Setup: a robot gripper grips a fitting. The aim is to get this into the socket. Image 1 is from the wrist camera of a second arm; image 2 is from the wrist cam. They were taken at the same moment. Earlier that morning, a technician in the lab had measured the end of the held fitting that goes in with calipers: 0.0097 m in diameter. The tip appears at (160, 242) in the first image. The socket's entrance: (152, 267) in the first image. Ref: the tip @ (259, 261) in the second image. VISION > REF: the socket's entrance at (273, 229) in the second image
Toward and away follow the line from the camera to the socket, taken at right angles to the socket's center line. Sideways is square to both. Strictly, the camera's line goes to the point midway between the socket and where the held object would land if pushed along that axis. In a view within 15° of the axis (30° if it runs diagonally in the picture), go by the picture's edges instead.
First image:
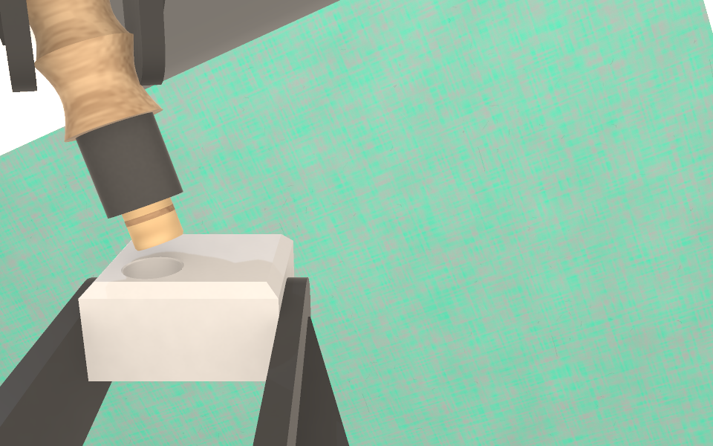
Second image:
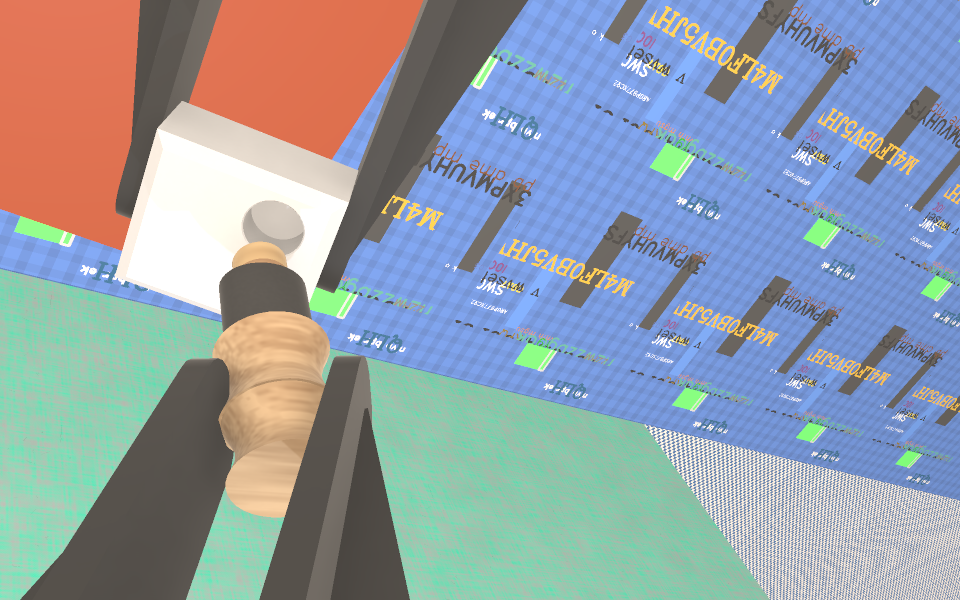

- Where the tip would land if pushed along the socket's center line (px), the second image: (262, 253)
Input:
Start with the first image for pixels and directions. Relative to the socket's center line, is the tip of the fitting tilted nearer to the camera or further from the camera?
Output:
Nearer
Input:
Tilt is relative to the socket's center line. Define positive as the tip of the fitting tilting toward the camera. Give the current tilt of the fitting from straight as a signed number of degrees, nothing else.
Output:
13.5
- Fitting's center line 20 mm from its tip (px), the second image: (269, 337)
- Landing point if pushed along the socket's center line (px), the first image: (161, 257)
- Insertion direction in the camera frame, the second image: [0.00, -0.47, 0.88]
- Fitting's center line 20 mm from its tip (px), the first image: (122, 144)
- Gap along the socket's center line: 3.2 mm
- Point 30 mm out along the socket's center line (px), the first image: (138, 109)
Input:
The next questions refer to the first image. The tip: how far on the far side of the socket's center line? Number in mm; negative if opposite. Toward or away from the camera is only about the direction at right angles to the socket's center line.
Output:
5.1
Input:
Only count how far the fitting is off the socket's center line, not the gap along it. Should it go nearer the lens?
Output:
Yes
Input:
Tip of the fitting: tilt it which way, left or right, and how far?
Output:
15.9° to the left
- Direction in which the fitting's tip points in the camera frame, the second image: [-0.25, -0.67, 0.70]
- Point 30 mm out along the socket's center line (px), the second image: (237, 308)
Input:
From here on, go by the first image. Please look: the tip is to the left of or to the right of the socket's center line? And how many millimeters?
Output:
1.8 mm right
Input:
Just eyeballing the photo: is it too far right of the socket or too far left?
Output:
It's too far right.
